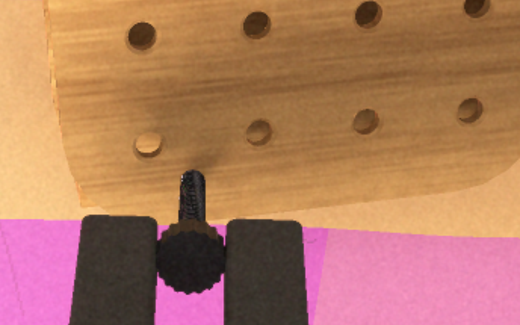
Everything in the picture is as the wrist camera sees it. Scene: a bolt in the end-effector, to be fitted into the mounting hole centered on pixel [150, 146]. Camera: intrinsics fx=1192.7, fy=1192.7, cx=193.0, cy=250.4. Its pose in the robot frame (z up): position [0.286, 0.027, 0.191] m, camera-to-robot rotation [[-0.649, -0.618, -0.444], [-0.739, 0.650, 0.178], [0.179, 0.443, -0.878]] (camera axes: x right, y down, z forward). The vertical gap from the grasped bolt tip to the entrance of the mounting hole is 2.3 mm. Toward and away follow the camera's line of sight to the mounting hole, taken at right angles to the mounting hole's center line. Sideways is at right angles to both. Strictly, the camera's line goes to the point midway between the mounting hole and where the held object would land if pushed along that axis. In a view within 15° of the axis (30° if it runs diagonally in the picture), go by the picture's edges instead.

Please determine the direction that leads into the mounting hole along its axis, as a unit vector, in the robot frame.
[0.00, 0.00, -1.00]

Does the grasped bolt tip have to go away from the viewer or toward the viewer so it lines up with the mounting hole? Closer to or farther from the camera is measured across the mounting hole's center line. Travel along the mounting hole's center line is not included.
Toward
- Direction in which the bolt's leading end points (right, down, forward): [0.01, -0.43, 0.90]

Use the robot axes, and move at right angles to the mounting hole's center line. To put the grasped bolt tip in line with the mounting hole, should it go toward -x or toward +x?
+x

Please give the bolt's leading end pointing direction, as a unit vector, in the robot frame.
[-0.14, -0.13, -0.98]

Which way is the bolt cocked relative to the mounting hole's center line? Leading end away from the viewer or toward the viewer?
Away
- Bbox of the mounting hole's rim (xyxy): [136, 133, 163, 159]

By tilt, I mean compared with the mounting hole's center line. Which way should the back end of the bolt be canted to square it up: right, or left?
It should be canted right.

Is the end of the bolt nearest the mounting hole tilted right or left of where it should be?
right
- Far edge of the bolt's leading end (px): [197, 191]
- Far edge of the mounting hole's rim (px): [155, 158]
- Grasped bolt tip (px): [192, 180]
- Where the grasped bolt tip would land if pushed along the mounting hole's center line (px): [190, 175]
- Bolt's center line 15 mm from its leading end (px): [191, 219]
